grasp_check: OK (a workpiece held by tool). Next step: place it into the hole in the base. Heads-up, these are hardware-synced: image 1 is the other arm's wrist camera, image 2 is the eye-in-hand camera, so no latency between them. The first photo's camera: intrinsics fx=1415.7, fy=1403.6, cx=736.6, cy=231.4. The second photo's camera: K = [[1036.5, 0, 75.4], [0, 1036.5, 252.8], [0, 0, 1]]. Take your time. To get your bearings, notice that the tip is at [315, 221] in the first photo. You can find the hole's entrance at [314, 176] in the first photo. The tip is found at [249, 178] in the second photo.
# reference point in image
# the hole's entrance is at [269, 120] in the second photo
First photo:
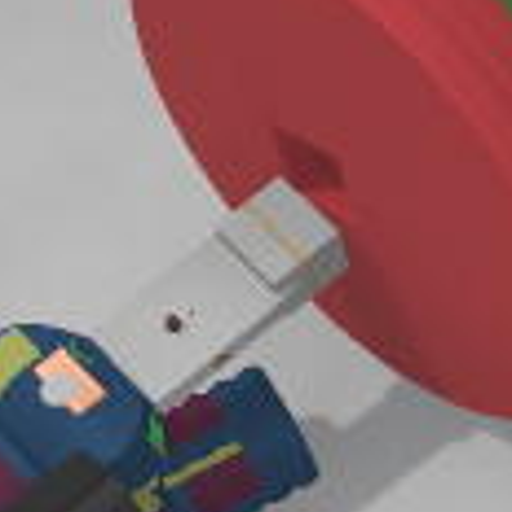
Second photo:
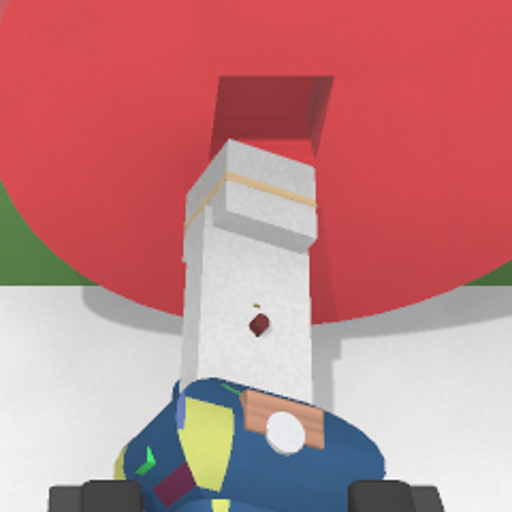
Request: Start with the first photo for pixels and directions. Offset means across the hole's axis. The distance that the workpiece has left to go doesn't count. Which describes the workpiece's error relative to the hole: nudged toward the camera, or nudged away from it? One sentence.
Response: It's nudged away from the camera.

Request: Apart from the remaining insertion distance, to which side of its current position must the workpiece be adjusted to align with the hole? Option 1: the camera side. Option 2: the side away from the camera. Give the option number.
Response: 1

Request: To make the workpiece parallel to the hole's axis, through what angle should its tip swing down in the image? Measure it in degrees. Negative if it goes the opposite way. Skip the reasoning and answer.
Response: 1

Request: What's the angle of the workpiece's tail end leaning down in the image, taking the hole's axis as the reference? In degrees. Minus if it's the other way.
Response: 1

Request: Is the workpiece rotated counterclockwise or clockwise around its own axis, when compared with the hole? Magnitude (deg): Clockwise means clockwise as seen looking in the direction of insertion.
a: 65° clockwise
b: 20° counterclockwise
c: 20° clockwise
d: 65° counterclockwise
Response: c

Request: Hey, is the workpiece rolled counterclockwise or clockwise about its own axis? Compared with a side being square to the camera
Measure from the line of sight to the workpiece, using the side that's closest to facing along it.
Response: Counterclockwise

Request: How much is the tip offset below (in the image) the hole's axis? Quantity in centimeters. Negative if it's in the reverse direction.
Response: 0.5

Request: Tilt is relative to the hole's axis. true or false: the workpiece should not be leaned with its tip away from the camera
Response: false
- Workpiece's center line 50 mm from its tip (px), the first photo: [23, 456]
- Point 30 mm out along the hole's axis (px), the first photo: [142, 306]
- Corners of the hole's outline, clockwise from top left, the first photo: [267, 121], [335, 158], [361, 230], [295, 193]
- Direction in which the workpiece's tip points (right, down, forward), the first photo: [0.66, -0.63, 0.39]
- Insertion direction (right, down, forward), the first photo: [0.59, -0.59, 0.54]
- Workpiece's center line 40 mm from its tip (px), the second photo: [244, 454]
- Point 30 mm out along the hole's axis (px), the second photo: [303, 298]
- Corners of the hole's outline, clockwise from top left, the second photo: [219, 75], [334, 75], [315, 161], [208, 161]
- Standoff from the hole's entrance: 0.1 cm
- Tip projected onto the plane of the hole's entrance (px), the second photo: [247, 171]
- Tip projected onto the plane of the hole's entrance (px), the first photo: [323, 216]

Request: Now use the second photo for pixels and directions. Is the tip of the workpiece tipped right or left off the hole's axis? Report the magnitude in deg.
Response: Right, 8°
